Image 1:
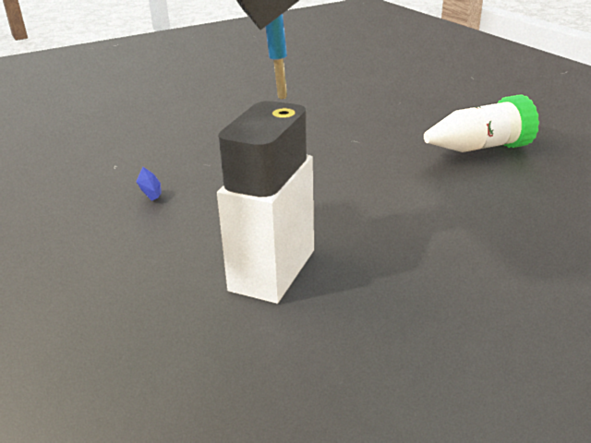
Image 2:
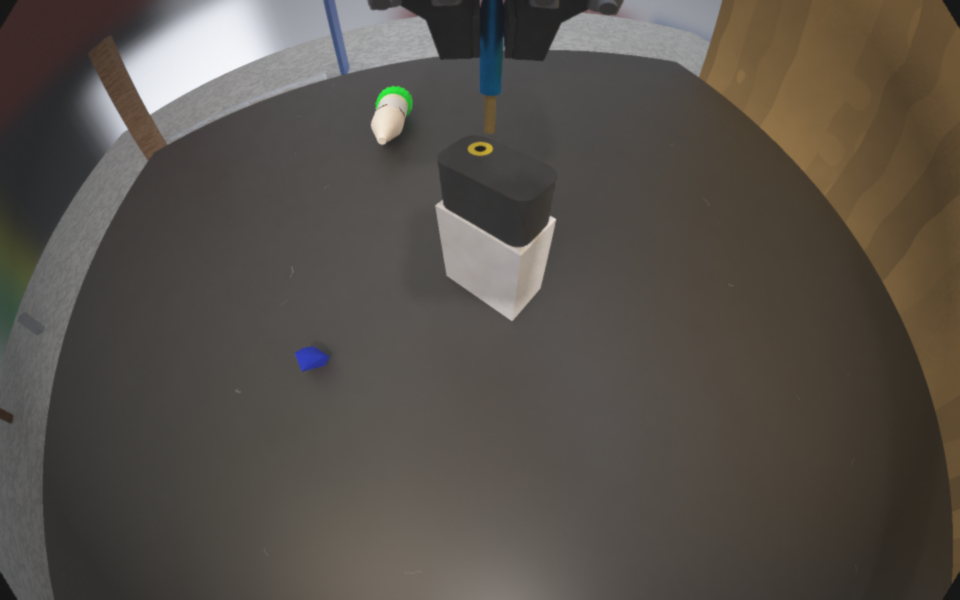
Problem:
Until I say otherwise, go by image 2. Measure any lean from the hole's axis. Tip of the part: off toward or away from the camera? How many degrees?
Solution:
Away, 4°
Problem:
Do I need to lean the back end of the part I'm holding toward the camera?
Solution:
No.
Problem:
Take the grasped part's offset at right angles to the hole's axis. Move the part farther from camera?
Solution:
Yes
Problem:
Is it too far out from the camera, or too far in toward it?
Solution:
Too far in toward the camera, 1.1 mm.
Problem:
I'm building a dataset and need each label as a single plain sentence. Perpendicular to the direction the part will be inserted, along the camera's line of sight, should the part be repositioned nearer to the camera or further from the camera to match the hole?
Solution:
It should be repositioned further from the camera.
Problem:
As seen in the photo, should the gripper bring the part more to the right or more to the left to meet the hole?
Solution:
It should bring it more to the left.
